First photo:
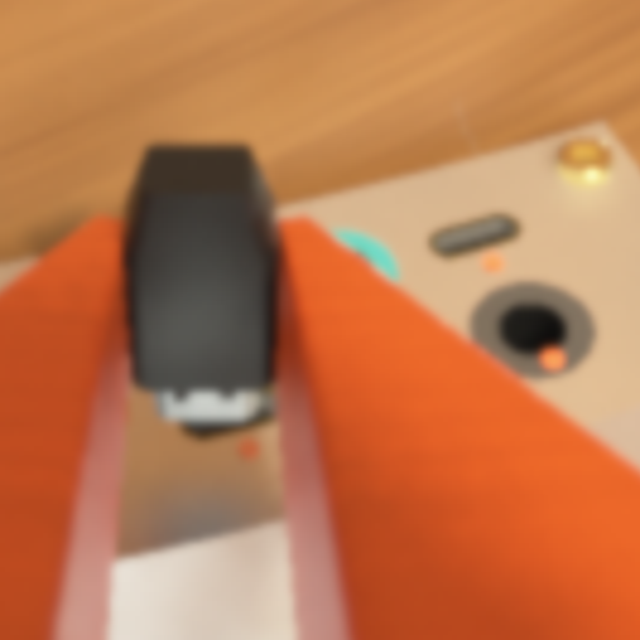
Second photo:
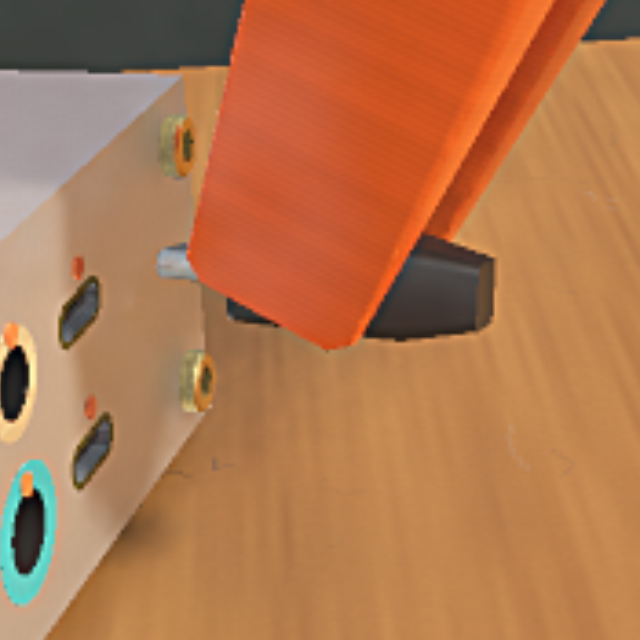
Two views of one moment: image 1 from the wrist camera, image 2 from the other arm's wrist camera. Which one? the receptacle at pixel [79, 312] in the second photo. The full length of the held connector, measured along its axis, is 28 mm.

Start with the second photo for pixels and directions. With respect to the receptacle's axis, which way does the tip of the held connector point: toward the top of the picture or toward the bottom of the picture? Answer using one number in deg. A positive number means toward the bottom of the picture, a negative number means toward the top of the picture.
-3
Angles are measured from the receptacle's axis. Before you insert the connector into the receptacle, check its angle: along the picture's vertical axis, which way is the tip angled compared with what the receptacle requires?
Up
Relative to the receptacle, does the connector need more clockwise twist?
No.
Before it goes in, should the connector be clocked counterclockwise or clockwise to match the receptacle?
counterclockwise
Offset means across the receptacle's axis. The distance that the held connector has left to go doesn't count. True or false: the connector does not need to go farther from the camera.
True
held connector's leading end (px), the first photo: [205, 409]
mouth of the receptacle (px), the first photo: [234, 413]
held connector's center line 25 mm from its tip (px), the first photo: [198, 197]
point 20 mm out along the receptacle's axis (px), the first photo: [235, 272]
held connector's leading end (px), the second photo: [171, 259]
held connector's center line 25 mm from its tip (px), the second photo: [452, 290]
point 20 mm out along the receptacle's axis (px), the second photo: [298, 327]
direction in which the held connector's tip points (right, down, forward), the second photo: [-0.93, -0.05, 0.36]
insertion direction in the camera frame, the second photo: [-0.93, 0.00, 0.37]
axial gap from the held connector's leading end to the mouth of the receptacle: 7.6 mm
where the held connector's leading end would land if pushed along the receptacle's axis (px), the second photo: [91, 254]
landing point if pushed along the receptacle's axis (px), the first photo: [206, 457]
